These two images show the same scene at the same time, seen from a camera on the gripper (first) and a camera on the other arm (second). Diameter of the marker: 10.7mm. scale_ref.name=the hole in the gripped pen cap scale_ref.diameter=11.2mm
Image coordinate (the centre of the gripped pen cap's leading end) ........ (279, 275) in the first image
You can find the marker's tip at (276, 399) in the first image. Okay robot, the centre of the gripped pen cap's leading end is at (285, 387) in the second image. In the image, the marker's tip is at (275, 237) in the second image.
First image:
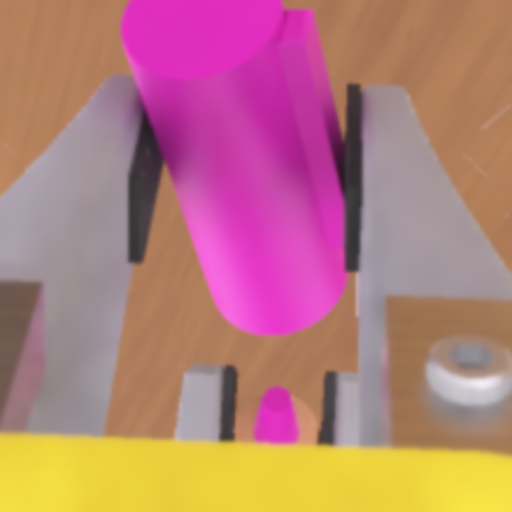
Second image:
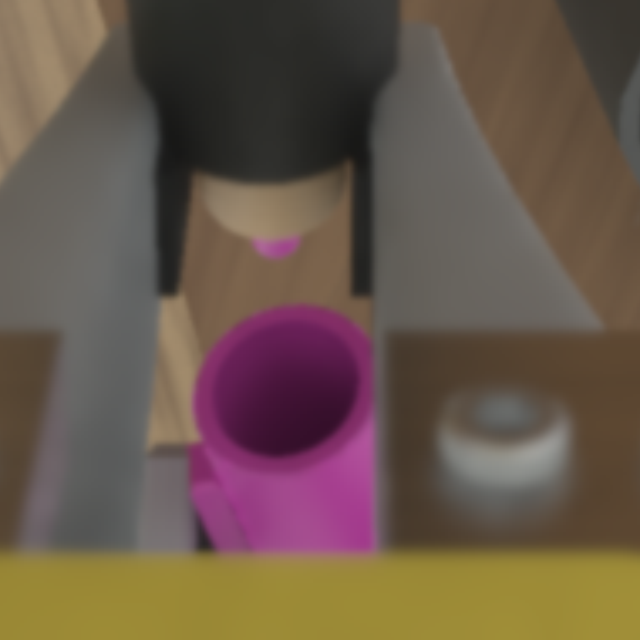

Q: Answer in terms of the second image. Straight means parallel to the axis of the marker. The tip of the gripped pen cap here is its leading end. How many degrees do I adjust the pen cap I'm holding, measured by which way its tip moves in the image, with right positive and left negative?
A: 10°

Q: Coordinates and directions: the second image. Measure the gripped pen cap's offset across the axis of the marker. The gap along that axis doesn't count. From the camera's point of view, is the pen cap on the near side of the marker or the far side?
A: The far side.

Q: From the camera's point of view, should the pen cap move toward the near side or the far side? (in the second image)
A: Toward the near side.

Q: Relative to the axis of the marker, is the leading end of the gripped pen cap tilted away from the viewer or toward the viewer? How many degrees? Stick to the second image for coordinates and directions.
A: 1 degree away
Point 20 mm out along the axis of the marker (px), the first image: (278, 299)
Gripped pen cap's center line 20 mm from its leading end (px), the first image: (243, 157)
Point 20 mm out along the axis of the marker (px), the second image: (284, 392)
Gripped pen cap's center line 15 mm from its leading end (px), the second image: (325, 486)
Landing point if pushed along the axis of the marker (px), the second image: (276, 218)
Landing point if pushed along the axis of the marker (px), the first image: (277, 387)
